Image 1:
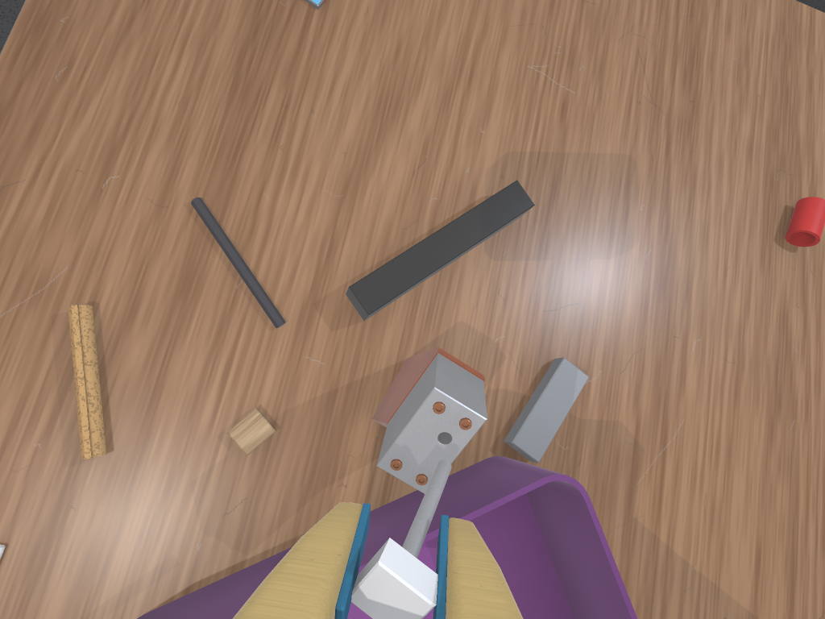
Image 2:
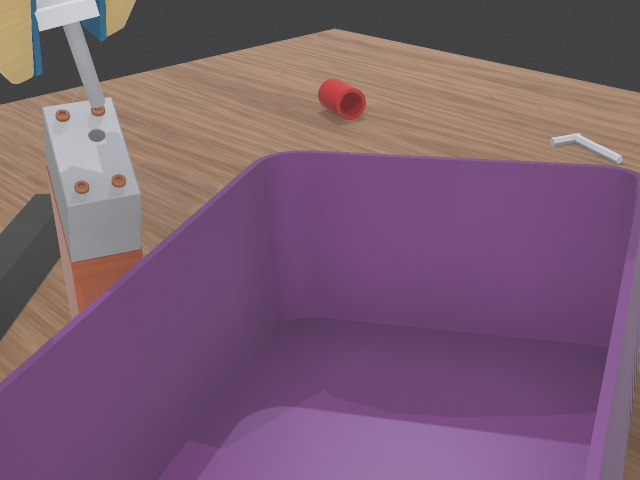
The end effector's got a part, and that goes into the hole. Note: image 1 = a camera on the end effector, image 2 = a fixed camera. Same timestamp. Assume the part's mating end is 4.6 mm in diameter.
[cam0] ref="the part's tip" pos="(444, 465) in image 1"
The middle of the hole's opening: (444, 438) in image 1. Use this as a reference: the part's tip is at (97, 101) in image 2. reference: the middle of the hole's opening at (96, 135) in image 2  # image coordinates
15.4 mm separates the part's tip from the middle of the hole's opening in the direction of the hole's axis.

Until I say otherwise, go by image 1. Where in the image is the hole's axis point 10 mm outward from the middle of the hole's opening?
(443, 455)
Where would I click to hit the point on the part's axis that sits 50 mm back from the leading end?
(395, 588)
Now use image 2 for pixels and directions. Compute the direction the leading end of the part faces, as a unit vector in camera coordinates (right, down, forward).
[0.01, 0.45, 0.89]
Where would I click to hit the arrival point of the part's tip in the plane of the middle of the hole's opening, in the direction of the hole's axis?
(98, 134)
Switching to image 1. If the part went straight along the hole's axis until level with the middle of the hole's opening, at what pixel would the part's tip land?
(446, 439)
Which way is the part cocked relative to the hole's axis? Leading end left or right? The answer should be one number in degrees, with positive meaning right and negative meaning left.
12
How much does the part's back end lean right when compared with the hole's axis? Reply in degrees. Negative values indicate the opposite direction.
-12
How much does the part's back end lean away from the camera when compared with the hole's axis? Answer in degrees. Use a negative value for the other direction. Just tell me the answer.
-1
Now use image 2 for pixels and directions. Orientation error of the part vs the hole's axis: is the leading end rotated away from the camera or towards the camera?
away
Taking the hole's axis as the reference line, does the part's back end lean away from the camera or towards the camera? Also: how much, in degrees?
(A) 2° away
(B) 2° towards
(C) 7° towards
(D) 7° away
C
